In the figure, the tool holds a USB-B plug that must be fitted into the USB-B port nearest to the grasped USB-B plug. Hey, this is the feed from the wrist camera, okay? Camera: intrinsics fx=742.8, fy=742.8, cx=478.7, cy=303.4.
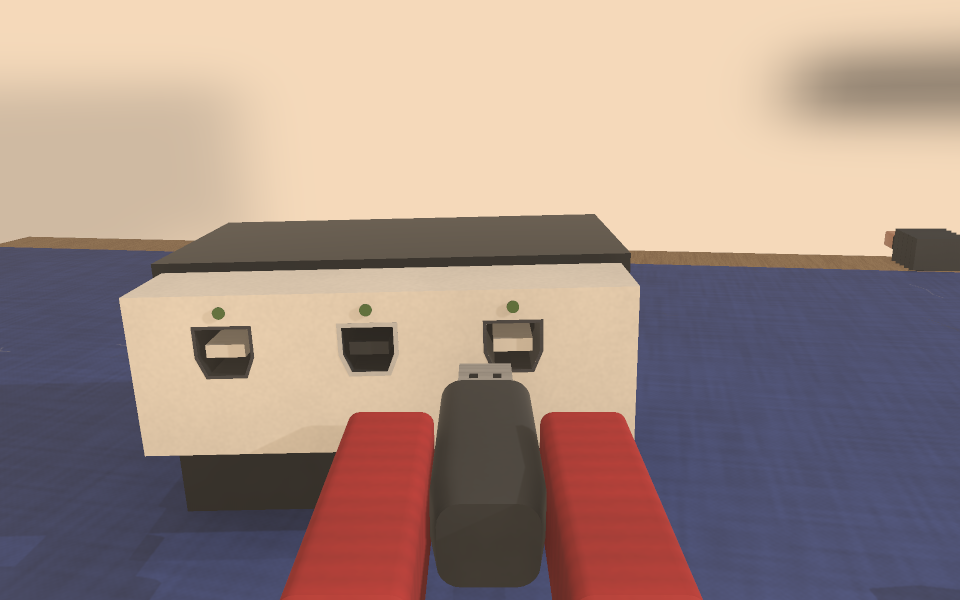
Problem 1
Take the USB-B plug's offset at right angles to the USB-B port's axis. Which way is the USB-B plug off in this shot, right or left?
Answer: It's off to the left.
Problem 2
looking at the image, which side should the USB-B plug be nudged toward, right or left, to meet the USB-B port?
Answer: right
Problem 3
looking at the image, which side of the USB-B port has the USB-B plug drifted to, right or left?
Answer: left
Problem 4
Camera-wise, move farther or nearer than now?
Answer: Nearer
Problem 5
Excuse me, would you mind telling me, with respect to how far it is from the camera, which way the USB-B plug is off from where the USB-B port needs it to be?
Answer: Too far from the camera
